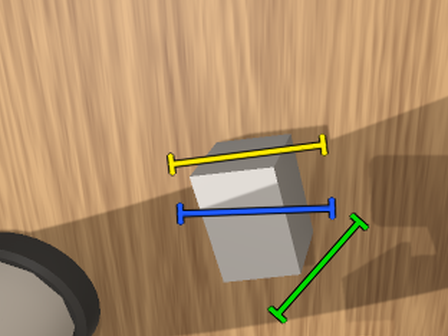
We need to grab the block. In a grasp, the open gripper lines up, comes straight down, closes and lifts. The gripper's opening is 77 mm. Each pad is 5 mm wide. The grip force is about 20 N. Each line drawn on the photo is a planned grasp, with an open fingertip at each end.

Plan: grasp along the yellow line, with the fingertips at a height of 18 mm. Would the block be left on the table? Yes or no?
No
